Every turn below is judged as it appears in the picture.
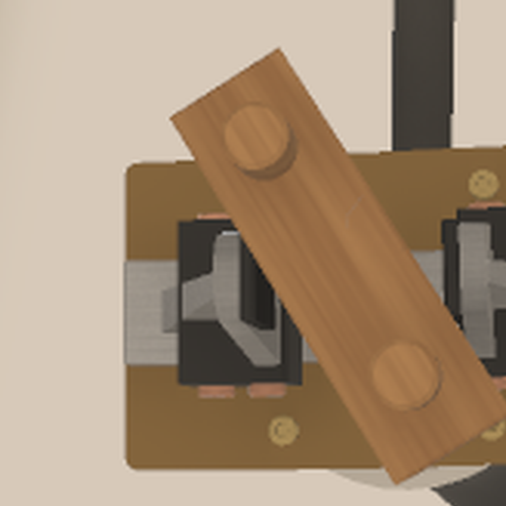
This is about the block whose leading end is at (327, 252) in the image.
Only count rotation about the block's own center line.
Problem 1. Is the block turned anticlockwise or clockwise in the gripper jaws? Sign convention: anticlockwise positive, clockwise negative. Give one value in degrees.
31
